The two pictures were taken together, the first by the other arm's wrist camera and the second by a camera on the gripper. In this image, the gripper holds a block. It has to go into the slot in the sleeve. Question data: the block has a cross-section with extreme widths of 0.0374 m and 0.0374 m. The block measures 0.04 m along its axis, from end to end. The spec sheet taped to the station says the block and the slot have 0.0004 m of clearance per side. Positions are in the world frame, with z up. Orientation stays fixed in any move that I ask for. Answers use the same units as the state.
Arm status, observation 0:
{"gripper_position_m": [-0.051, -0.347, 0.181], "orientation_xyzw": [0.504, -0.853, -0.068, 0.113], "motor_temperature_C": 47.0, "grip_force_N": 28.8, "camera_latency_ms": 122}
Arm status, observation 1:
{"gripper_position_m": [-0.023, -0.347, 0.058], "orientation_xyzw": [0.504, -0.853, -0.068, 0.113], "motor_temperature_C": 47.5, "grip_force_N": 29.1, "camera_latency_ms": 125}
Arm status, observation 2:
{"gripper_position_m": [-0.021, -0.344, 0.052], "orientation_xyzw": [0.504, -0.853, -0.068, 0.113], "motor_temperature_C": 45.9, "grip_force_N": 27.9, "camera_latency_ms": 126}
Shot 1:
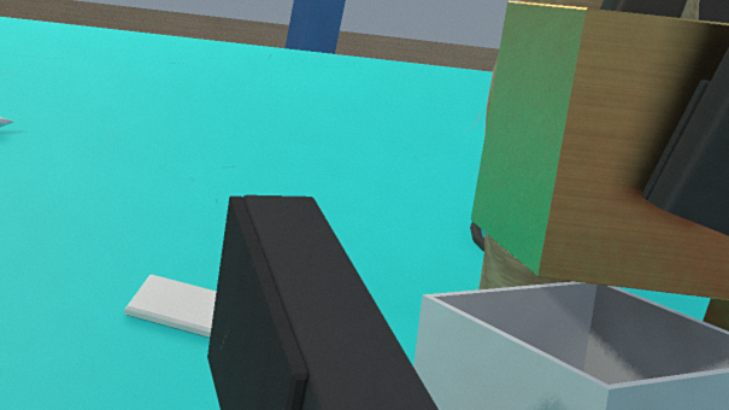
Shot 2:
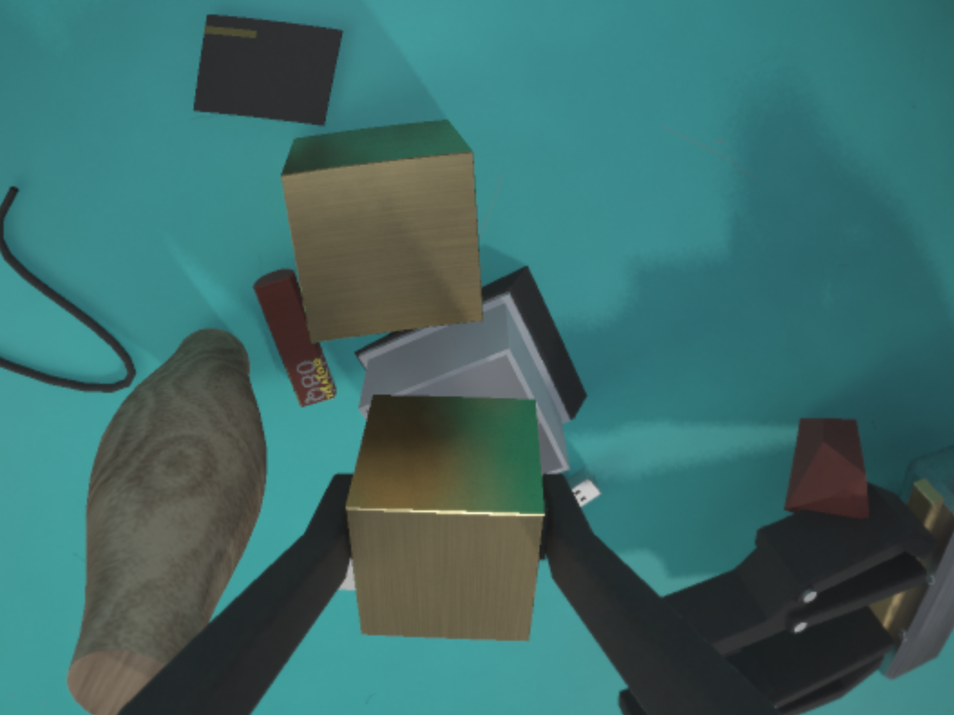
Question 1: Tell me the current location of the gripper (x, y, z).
[-0.021, -0.344, 0.052]

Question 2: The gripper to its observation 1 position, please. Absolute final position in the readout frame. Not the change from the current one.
[-0.023, -0.347, 0.058]
